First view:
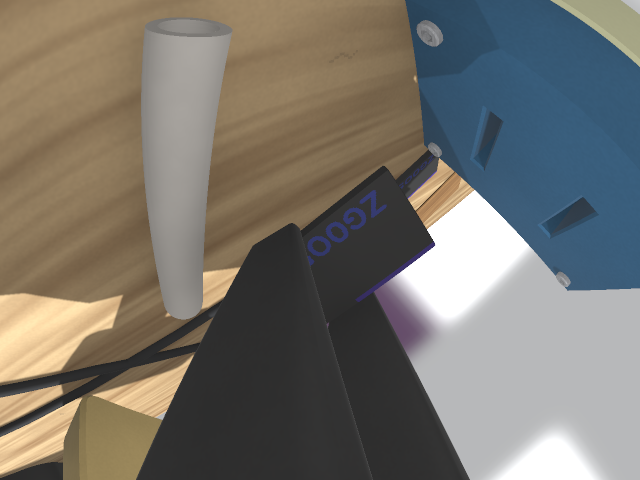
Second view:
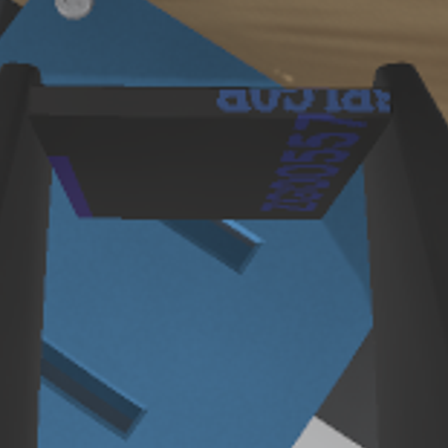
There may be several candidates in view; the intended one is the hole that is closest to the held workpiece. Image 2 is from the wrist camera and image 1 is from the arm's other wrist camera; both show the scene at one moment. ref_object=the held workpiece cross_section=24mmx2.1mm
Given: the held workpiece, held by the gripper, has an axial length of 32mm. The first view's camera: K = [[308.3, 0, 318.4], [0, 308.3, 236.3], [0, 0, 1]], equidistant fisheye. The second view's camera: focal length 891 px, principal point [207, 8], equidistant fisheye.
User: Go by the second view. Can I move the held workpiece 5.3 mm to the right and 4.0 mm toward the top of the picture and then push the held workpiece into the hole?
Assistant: Not yet. That move goes the wrong way. Swing the held workpiece's tail end 3° to the left and 7° toward the bottom of the picture, pivoting on its leading end. Turn it 34° clockwise, as seen from its tail end. Shift the held workpiece 5.3 mm to the left and 4.0 mm toward the top of the picture. Then slide it straight in.
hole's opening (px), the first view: [484, 143]
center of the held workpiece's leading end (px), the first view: [413, 209]
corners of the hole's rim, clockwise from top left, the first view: [485, 109], [500, 121], [482, 169], [471, 160]
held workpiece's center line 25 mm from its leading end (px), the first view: [316, 282]
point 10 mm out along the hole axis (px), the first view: [457, 171]
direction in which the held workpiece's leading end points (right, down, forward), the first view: [0.77, -0.60, -0.20]
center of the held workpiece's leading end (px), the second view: [199, 210]
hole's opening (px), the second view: [162, 199]
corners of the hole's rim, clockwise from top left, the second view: [89, 130], [256, 242], [239, 267], [72, 155]
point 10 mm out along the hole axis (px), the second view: [157, 188]
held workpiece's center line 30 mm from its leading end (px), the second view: [210, 111]
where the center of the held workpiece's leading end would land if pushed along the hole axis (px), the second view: [204, 230]
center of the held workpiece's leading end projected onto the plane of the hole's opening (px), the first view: [489, 131]
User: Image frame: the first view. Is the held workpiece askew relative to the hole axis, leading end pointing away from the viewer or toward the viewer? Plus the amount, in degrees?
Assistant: toward, 3°
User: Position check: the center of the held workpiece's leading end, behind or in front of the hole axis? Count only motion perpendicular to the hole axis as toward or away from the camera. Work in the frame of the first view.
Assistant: in front
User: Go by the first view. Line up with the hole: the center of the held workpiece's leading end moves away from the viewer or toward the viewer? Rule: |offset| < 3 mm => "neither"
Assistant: away
